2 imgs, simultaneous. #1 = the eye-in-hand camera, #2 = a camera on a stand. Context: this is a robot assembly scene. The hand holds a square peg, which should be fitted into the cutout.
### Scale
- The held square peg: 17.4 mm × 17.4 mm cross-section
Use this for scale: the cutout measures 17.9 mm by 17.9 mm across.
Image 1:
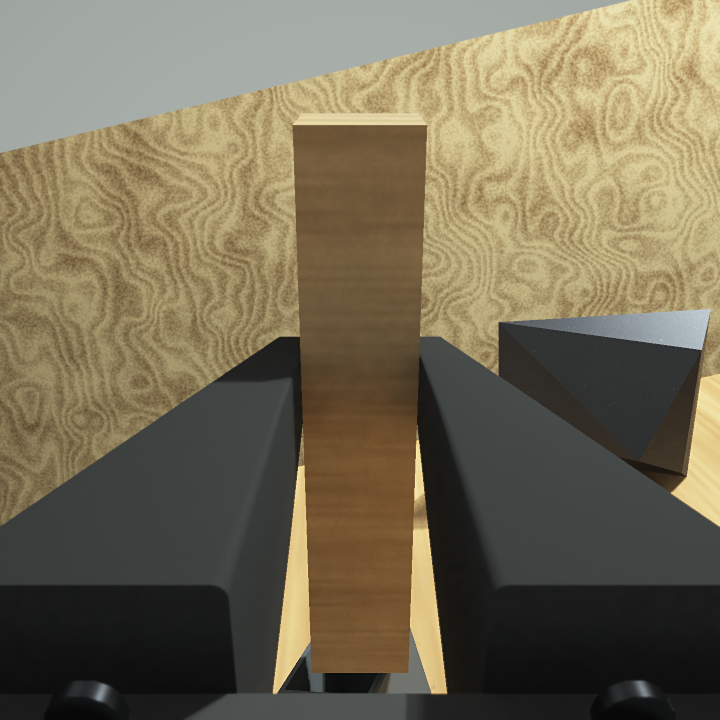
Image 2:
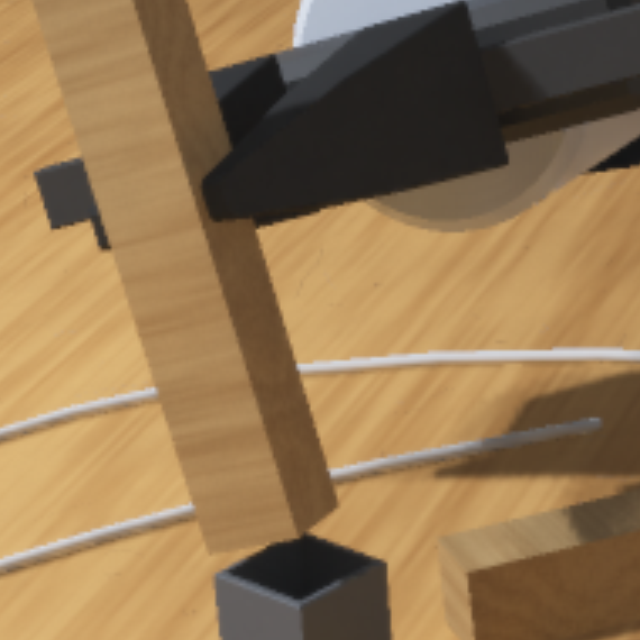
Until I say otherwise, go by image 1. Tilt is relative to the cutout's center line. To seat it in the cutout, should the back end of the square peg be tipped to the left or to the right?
left
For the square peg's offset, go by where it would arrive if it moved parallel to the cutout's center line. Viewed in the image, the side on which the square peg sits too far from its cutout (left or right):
Right
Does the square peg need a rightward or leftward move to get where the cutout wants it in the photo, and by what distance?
Leftward, 4.3 mm
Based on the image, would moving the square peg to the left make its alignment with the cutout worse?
No
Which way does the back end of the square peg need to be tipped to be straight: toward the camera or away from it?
The back end needs to be tipped away from the camera.
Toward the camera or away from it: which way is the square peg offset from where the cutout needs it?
Toward
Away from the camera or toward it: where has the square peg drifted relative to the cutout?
Toward it
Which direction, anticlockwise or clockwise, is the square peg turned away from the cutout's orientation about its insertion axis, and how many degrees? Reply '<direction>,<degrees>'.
anticlockwise,22.3
